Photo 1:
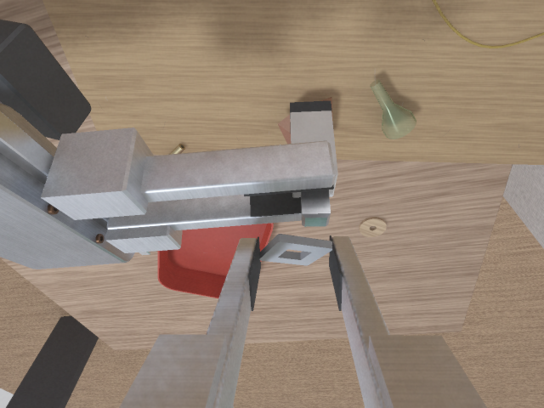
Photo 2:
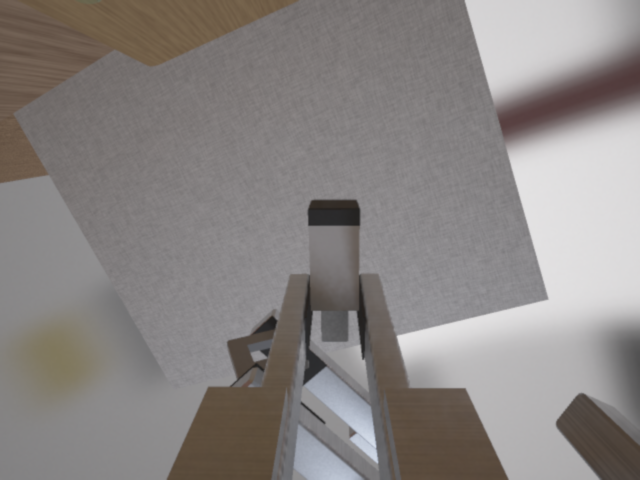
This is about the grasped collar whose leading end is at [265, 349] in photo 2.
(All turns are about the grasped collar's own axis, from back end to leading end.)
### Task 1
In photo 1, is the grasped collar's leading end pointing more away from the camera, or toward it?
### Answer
away
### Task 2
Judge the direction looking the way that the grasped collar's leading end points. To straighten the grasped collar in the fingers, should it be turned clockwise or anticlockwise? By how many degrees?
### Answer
anticlockwise, 25°
